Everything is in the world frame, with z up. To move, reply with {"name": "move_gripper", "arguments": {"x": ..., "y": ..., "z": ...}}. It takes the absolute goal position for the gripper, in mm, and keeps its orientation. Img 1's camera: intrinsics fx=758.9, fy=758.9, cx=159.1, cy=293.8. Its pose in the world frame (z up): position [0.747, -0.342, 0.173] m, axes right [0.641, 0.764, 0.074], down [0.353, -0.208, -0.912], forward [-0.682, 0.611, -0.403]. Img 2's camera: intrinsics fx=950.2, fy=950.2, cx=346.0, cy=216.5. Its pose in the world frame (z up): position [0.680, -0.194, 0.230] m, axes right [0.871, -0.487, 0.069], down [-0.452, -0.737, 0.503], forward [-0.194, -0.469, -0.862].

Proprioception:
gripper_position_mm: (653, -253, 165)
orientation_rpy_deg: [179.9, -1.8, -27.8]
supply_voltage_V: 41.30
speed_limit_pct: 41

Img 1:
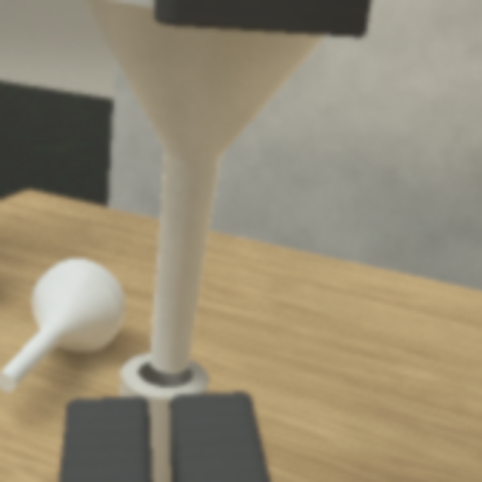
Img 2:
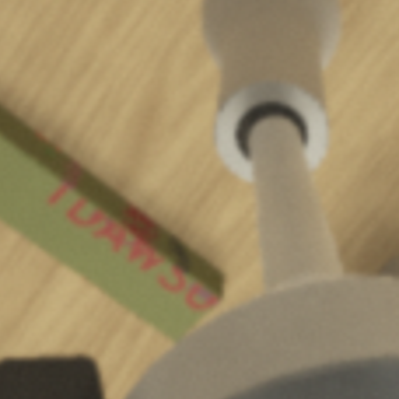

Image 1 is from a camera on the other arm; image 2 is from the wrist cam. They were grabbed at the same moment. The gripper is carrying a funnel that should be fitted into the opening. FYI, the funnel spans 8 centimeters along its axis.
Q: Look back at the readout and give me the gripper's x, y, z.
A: (653, -253, 165)
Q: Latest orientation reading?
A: [179.9, -1.8, -27.8]
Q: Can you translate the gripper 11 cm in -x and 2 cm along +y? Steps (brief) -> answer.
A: Now at (653, -253, 165)
Move by (-110, 20, 0)
x: 653 - 110 = 543
y: -253 + 20 = -233
z: 165 + 0 = 165
Answer: {"name": "move_gripper", "arguments": {"x": 543, "y": -233, "z": 165}}
